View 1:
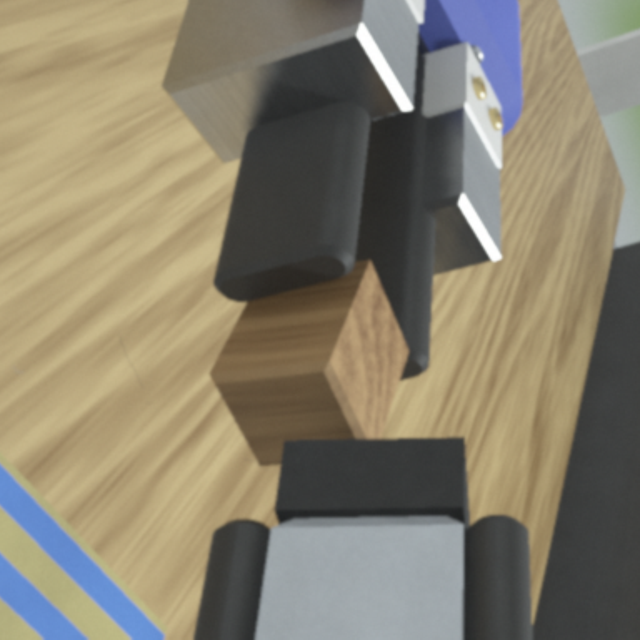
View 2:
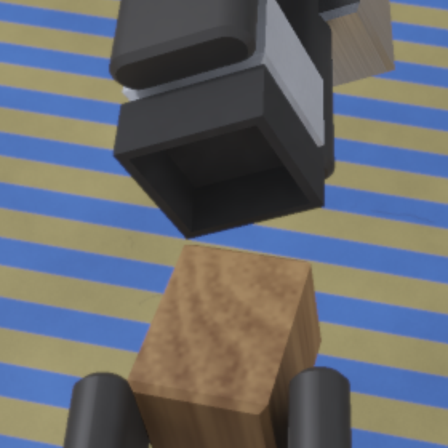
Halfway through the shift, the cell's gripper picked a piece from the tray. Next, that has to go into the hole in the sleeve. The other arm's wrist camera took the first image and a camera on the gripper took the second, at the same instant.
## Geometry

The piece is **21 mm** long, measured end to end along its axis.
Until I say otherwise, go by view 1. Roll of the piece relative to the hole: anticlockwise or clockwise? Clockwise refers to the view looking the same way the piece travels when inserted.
clockwise
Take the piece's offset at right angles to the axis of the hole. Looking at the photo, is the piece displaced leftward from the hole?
Yes
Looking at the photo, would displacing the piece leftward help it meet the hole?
No
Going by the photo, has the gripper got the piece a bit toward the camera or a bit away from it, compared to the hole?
A bit away from the camera, 2.2 mm.
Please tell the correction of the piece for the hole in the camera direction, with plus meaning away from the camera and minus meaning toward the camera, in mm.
-2.2 mm
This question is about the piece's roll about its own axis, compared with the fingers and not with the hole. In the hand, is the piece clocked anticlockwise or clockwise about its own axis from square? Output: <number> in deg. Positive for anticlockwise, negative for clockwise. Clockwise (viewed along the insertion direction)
3.2
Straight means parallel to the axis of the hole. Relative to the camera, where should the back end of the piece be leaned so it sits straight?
Toward the camera
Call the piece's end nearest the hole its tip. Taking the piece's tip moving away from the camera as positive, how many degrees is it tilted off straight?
-10.2°
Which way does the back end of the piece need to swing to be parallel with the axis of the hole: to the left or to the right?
left
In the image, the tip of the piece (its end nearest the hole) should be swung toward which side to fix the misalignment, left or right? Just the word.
right
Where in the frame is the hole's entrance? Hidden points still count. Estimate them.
(382, 483)
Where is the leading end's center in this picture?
(290, 420)
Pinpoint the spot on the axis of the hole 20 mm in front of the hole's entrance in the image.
(392, 341)
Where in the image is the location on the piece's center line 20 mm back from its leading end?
(336, 312)
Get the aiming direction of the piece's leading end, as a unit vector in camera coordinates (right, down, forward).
[-0.15, 0.53, -0.83]
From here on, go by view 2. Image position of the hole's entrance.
(222, 181)
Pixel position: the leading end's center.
(256, 288)
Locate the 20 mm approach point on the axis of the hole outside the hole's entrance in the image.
(212, 326)
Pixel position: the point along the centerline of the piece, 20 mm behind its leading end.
(206, 431)
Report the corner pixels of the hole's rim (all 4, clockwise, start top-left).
(128, 159), (256, 125), (310, 203), (191, 232)
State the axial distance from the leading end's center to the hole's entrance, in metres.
0.0087 m
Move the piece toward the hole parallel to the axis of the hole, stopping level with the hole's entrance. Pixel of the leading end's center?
(258, 231)
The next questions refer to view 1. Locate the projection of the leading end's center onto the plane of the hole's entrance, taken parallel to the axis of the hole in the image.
(281, 486)
